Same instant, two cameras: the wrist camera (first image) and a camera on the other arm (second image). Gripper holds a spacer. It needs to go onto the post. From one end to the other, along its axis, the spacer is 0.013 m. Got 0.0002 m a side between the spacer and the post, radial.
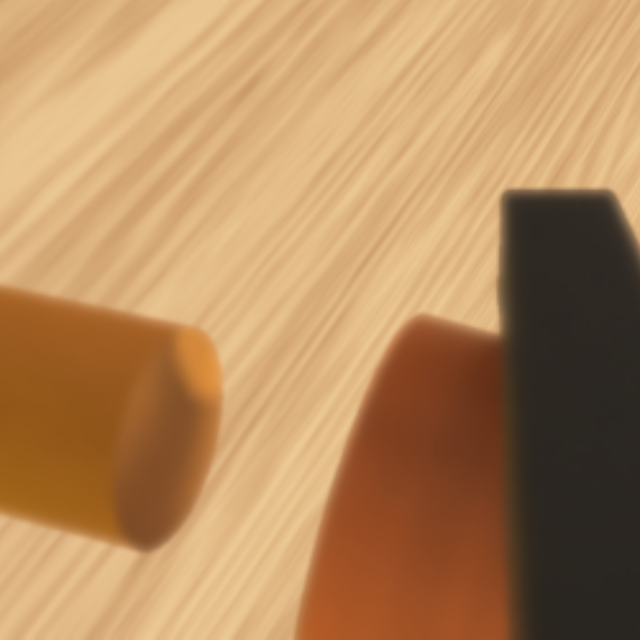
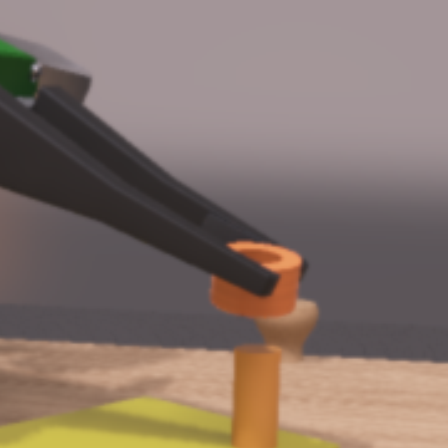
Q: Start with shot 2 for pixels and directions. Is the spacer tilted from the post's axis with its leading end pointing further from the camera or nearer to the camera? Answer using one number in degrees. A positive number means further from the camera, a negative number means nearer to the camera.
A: 10
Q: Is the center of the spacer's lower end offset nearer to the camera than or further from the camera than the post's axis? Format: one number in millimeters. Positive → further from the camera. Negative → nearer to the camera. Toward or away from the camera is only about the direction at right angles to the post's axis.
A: -0.8
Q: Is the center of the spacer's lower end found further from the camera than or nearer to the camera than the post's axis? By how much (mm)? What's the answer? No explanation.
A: nearer, 0.8 mm
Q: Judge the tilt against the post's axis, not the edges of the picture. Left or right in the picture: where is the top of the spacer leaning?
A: Right
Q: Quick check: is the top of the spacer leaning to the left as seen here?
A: No.
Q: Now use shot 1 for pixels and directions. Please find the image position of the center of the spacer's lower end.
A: [362, 523]
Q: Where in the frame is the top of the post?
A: [169, 438]
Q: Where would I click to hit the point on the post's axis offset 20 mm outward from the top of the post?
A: [524, 524]
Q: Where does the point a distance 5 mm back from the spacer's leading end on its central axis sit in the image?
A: [456, 552]
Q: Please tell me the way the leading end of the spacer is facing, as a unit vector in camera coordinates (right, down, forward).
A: [-0.94, -0.22, 0.24]
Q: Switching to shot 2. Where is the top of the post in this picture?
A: [257, 349]
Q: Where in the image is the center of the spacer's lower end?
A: [252, 303]
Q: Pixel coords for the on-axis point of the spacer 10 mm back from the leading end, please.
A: [257, 265]
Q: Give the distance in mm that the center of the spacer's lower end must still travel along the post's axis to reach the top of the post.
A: 11.8 mm
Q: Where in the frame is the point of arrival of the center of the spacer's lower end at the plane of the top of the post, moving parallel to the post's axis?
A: [251, 349]
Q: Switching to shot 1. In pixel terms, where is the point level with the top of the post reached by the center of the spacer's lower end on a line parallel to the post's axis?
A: [157, 472]
